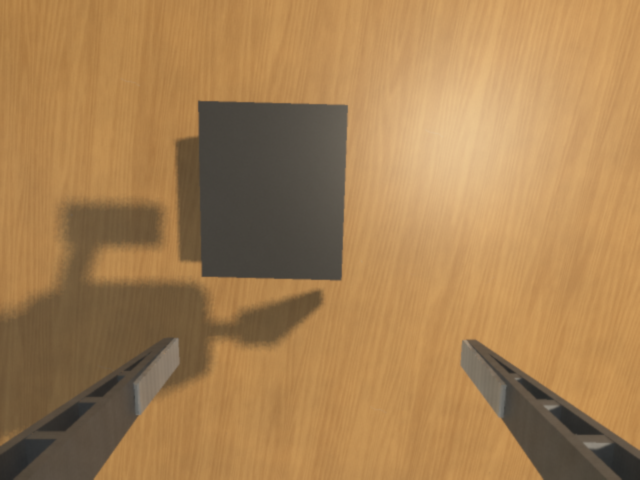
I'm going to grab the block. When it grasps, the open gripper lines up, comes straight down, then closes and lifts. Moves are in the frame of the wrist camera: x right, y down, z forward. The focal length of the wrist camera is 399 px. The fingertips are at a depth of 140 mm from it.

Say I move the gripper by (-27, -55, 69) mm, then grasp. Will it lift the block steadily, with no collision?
Yes

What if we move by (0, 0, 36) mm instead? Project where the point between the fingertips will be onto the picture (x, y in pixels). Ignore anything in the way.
(319, 328)

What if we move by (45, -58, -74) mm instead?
(592, 127)

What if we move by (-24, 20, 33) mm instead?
(265, 376)

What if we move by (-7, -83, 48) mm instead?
(305, 146)

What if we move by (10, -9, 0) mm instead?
(348, 325)

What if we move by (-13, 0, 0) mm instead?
(283, 351)

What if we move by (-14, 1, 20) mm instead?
(286, 338)
